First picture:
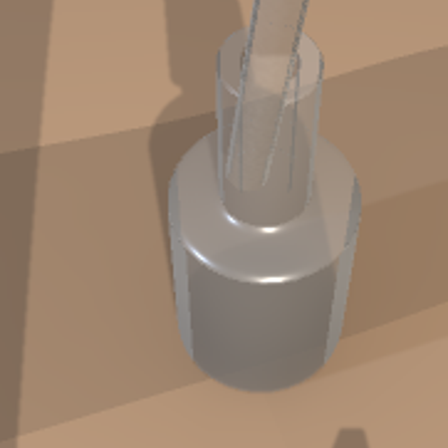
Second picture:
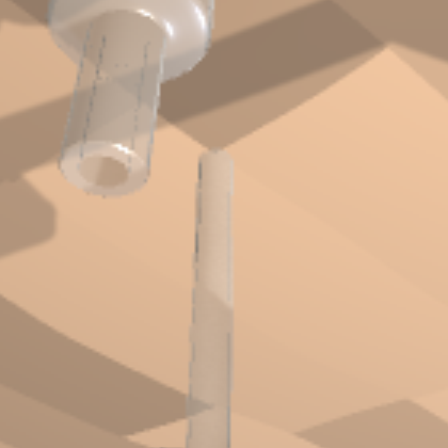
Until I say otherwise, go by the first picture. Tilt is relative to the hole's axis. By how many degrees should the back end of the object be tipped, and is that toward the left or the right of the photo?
5°, toward the left.
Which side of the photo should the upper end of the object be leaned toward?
The left.
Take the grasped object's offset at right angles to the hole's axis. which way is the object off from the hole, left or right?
left
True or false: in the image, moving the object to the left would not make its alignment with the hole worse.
False
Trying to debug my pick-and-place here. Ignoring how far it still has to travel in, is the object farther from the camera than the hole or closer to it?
Closer
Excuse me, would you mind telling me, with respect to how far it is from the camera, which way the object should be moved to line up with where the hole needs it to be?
Farther from the camera
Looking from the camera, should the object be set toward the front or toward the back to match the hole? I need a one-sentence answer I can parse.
It should be set toward the back.
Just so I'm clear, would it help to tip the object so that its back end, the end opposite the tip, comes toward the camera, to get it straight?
No
